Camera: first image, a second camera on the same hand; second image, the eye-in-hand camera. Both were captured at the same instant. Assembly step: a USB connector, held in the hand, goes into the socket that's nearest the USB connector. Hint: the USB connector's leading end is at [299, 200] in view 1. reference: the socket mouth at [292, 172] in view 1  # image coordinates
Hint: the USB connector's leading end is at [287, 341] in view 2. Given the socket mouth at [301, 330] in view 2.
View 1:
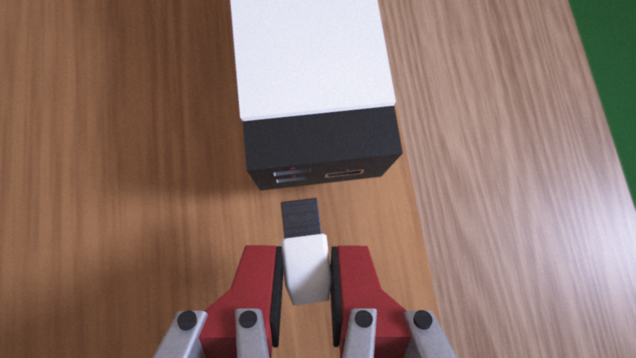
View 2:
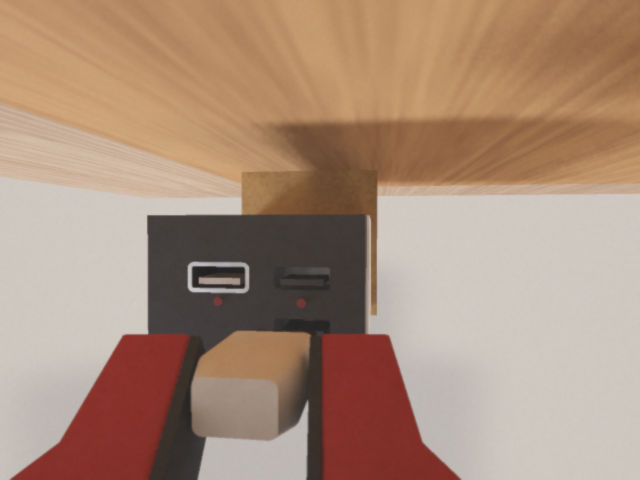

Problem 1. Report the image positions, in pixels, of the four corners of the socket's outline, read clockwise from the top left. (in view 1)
[272, 172], [310, 168], [310, 171], [274, 175]

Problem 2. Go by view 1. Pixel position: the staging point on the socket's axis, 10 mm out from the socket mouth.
[295, 201]

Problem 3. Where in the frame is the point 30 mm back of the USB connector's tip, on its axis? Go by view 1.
[310, 295]

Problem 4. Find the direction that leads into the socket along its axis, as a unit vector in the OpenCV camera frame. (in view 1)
[-0.12, -0.97, 0.21]

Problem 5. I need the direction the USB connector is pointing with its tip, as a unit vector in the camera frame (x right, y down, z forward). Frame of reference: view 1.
[-0.13, -0.97, 0.22]

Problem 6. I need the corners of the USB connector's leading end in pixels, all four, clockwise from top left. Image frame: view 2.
[257, 329], [317, 330], [317, 353], [257, 351]

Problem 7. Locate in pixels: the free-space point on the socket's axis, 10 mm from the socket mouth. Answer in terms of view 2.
[292, 342]

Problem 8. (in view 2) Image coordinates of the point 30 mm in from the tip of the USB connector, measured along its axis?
[239, 402]

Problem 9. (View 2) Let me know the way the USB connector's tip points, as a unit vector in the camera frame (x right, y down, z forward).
[0.13, -0.03, 0.99]

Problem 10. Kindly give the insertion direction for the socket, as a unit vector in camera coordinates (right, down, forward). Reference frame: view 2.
[0.13, -0.02, 0.99]

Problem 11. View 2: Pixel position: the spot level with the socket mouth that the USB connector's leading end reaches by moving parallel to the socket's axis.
[296, 330]

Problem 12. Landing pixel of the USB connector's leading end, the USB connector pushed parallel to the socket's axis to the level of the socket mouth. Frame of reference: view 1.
[295, 171]

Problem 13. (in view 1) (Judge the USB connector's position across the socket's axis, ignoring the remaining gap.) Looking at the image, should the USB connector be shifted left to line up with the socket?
Yes

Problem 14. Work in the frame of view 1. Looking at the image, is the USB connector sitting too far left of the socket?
No

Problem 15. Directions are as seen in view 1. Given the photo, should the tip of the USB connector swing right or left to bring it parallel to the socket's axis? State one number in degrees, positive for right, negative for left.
0.2

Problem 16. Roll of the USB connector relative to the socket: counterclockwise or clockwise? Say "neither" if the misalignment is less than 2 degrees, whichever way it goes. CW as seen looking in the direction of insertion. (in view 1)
neither

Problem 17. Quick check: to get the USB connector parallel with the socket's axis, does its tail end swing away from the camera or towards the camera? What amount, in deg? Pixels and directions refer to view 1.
Away, 0.6 degrees

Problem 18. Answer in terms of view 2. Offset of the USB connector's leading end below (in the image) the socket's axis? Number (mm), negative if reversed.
0.0
